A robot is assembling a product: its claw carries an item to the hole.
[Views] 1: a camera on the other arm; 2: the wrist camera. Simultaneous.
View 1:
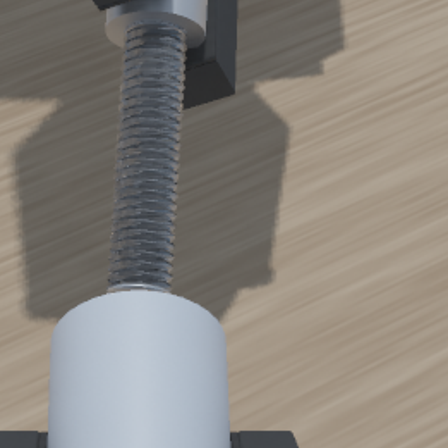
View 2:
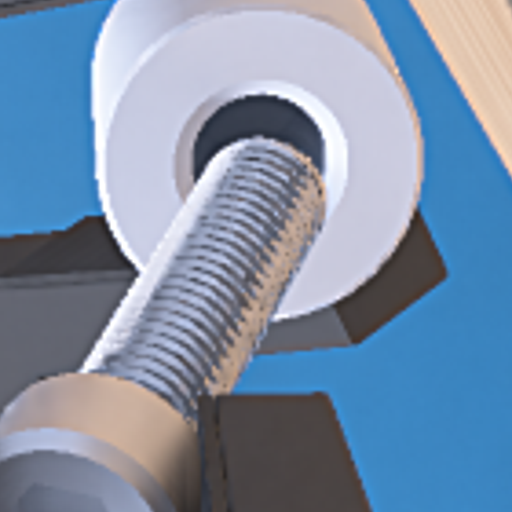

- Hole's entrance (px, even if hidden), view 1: [138, 343]
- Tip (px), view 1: [138, 297]
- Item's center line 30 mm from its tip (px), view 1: [153, 61]
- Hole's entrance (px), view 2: [260, 165]
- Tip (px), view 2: [267, 193]
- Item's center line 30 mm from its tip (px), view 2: [123, 440]
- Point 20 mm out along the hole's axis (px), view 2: [282, 248]
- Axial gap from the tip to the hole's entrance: 7 mm
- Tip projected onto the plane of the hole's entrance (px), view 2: [260, 167]
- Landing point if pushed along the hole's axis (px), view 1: [139, 342]
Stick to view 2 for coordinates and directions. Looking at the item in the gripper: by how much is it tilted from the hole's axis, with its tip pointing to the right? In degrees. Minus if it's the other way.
+18
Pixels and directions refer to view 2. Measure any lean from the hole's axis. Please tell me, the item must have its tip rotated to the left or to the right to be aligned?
To the left.
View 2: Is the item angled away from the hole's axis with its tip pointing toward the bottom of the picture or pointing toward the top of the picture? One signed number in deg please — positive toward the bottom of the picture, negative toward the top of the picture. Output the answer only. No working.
-13
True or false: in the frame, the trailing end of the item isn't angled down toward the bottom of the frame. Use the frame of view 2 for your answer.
False
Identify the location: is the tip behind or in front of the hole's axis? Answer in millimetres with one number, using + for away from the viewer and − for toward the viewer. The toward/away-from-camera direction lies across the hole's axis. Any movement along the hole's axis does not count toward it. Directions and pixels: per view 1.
0
